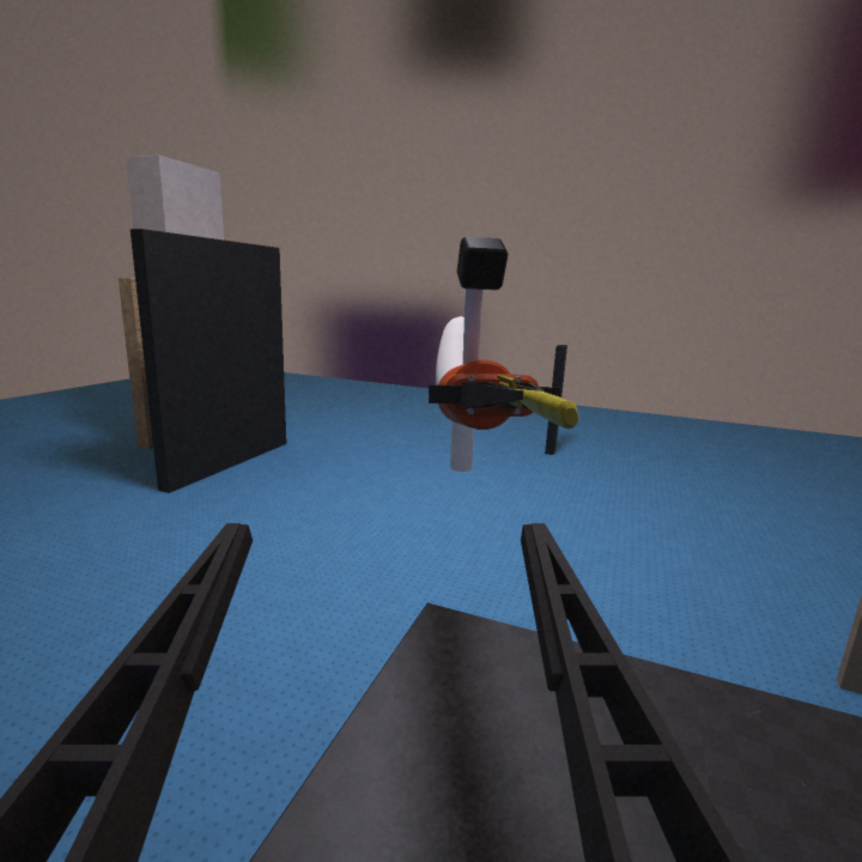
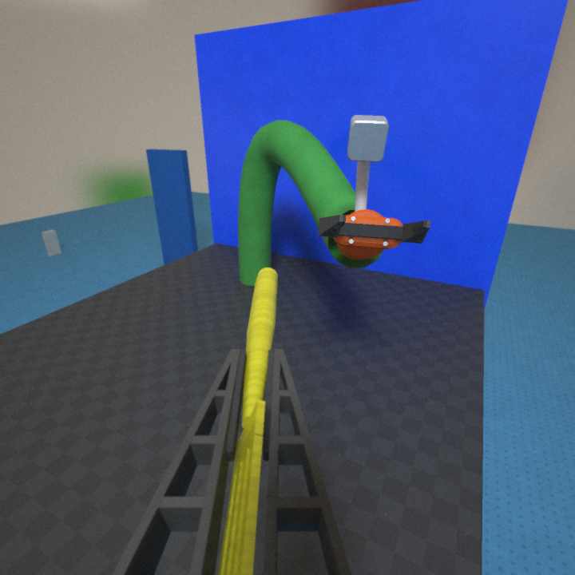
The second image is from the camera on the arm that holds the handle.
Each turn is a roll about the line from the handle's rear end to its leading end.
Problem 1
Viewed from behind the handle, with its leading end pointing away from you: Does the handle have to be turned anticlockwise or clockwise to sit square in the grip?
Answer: anticlockwise
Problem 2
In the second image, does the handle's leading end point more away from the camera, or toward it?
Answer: away
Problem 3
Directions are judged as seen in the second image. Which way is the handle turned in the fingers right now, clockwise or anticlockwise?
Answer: clockwise
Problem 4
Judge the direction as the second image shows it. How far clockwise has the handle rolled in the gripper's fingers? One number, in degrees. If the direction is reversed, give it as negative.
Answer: 20.8
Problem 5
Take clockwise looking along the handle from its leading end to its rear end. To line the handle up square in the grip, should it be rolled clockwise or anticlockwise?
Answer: clockwise
